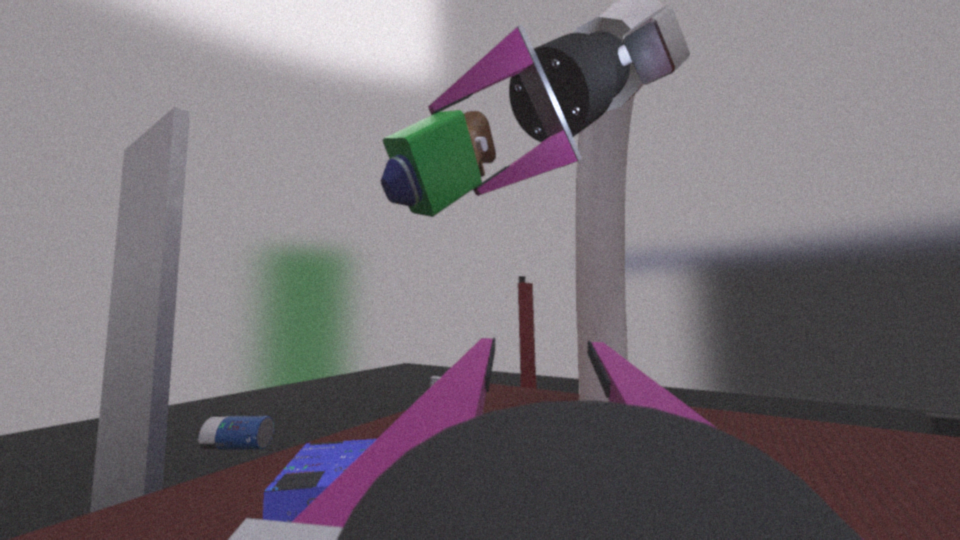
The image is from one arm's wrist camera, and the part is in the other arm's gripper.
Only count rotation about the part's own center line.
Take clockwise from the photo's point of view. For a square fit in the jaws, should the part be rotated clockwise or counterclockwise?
Counterclockwise
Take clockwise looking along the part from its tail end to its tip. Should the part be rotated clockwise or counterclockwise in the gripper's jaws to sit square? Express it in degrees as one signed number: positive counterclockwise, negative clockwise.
-20
